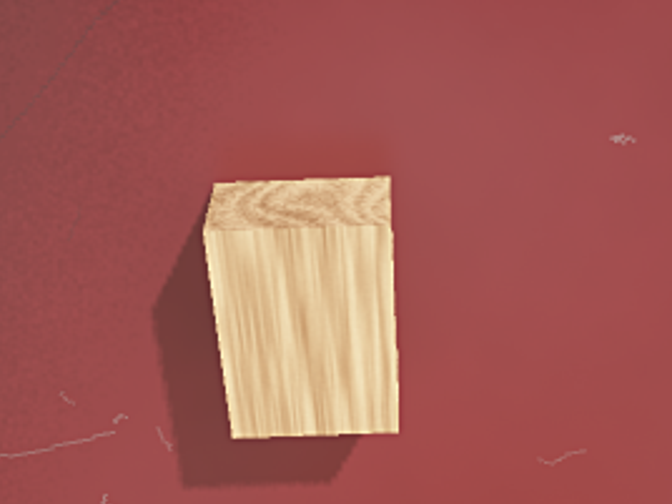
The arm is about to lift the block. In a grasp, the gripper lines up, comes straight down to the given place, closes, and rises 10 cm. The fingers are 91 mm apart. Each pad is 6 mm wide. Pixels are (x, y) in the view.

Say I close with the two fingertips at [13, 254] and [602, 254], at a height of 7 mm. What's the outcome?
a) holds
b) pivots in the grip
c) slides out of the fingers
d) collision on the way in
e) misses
a
